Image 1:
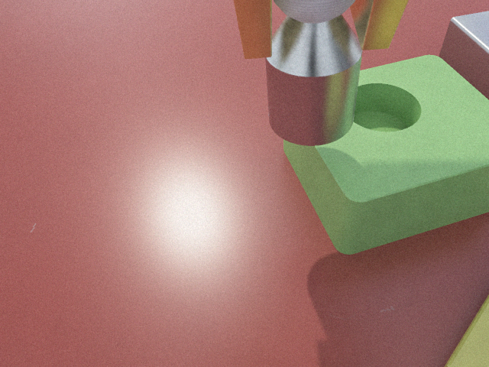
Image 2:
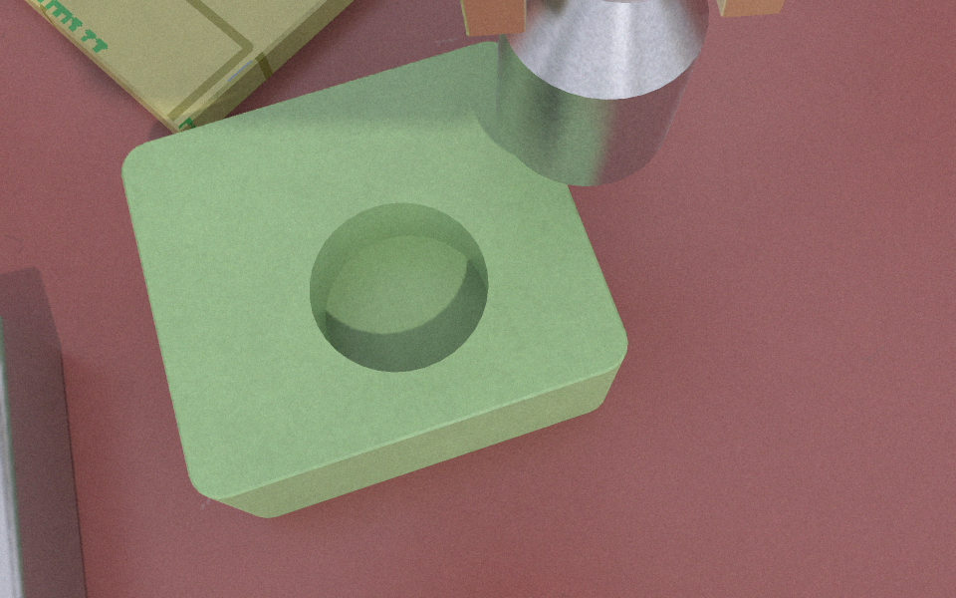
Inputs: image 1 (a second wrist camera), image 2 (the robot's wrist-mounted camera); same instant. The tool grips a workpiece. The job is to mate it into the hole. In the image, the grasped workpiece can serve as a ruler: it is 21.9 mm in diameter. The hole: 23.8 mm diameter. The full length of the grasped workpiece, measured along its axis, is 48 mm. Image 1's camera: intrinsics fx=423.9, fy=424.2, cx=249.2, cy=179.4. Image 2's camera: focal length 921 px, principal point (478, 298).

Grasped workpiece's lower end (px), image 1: (310, 118)
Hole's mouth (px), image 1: (381, 106)
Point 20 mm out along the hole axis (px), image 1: (394, 48)
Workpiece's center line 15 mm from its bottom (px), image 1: (312, 69)
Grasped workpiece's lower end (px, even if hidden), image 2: (582, 109)
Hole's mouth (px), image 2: (398, 284)
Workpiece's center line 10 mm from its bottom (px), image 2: (592, 64)
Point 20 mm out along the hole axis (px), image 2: (379, 224)
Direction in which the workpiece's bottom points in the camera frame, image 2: [0.00, 0.32, 0.95]
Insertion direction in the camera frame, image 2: [0.03, 0.32, 0.95]
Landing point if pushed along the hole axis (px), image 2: (575, 153)
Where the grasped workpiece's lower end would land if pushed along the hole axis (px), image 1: (308, 150)
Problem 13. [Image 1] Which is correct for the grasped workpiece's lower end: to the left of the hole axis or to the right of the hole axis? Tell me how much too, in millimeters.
19 mm left
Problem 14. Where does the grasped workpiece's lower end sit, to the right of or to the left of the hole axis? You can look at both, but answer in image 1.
Left
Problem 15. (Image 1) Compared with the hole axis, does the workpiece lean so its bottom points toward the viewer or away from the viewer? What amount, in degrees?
1° away
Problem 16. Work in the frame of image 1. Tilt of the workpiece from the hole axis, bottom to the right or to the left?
Right
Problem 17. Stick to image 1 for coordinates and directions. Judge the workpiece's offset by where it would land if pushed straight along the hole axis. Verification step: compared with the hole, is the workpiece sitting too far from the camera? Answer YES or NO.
NO
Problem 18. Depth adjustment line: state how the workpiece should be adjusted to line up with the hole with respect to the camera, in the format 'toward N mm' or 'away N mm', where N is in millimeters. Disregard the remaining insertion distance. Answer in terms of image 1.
away 24 mm
